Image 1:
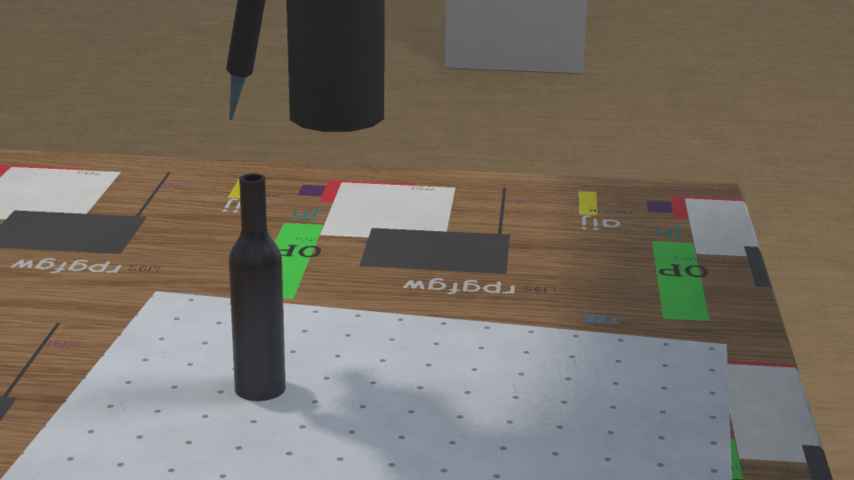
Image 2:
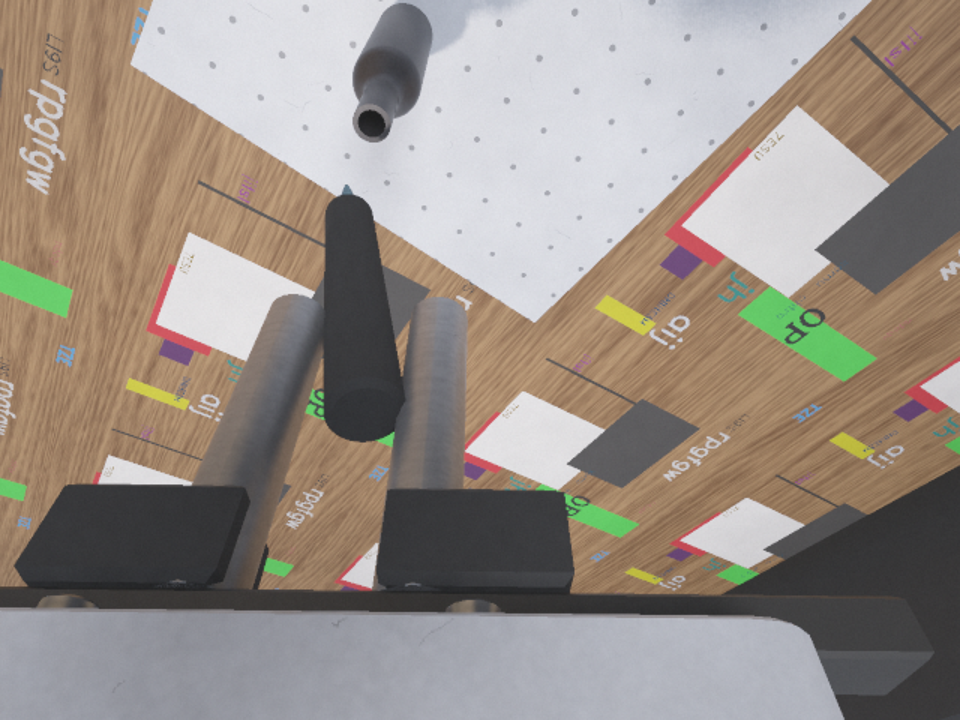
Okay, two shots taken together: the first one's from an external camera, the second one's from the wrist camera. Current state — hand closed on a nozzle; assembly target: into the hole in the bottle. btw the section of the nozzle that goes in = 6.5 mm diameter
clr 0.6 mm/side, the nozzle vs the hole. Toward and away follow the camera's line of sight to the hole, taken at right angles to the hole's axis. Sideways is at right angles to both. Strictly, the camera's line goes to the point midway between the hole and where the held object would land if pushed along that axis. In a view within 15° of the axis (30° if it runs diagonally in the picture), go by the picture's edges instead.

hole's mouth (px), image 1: [252, 178]
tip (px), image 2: [346, 186]
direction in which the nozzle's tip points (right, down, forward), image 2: [-0.21, -0.55, 0.81]
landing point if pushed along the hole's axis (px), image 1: [233, 177]
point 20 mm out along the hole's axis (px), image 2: [361, 152]
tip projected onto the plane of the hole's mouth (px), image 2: [361, 147]
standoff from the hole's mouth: 25.5 mm
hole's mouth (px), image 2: [371, 123]

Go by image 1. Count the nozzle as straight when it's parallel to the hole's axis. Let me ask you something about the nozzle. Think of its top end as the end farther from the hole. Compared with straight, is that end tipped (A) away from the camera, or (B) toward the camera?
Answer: B

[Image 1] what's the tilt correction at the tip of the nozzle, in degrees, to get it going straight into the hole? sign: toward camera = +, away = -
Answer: +9°

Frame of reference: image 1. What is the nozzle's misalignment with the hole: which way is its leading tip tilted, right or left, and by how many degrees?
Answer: Left, 11 degrees

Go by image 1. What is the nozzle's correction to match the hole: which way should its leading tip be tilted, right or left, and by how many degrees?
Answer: Right, 11 degrees

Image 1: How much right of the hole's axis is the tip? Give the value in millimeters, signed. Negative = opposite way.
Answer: -7.7

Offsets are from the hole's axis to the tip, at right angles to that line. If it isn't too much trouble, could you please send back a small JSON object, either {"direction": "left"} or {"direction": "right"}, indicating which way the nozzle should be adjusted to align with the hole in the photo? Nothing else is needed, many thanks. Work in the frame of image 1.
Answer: {"direction": "right"}
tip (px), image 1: [231, 119]

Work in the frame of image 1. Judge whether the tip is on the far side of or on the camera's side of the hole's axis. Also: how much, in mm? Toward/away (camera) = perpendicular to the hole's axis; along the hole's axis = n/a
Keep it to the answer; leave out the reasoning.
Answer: far side, 1.2 mm

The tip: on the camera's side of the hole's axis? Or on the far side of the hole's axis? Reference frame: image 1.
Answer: far side
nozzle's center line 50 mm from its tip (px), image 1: [250, 6]
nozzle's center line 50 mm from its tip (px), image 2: [353, 268]
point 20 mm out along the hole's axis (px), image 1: [250, 132]
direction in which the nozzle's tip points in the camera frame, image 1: [-0.22, 0.84, 0.50]
